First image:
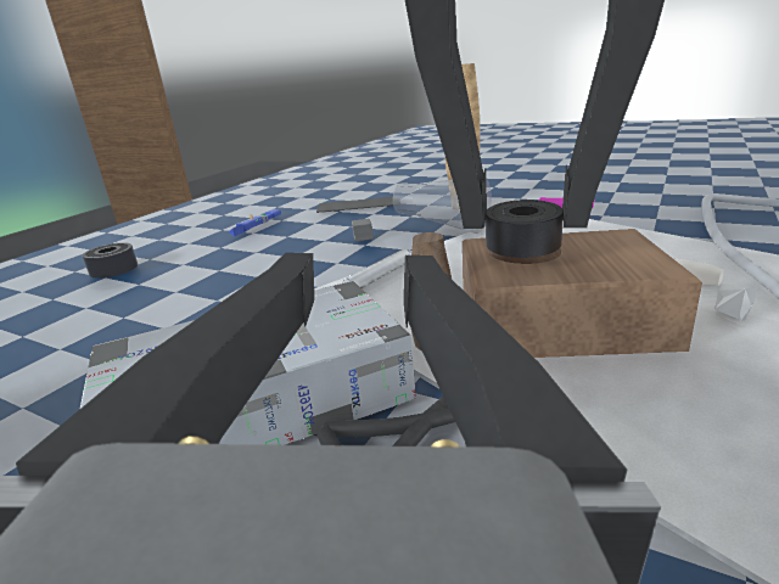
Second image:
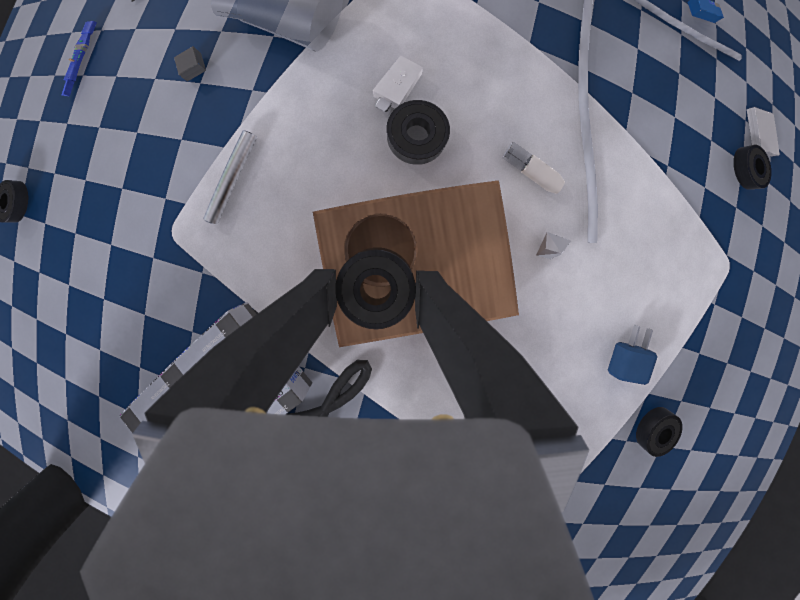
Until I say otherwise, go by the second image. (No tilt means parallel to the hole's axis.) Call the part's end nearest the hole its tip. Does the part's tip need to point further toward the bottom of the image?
Yes
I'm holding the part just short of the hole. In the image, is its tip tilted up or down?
Up
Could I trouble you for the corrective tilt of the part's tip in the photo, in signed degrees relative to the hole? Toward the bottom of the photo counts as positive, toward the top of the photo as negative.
+2°
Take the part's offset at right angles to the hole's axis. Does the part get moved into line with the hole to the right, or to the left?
right
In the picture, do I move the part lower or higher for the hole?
Move it higher in the picture.
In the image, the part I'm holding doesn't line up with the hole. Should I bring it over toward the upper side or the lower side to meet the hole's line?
upper
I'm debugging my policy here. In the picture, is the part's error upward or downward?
Downward
